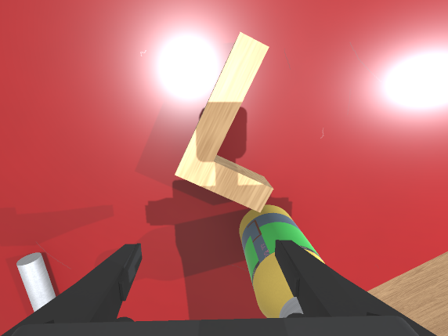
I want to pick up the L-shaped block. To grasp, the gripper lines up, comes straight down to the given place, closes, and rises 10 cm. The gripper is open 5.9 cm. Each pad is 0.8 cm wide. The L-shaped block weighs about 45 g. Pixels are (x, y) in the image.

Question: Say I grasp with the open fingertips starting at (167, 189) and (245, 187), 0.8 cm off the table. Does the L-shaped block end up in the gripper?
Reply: No
